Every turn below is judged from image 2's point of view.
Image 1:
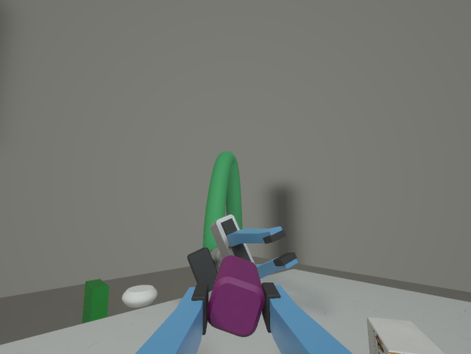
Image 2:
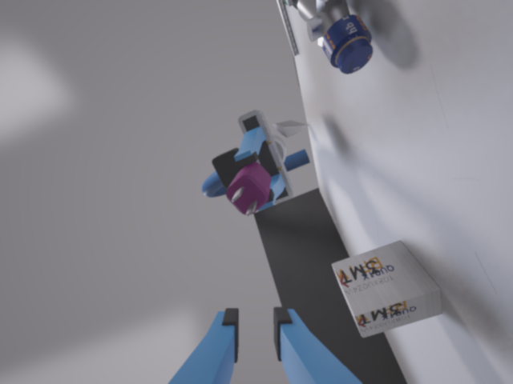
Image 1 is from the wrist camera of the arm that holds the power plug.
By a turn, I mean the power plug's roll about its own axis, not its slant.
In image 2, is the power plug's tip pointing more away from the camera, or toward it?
toward

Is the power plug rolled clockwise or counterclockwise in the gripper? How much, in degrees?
counterclockwise, 19 degrees

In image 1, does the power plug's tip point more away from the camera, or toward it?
away
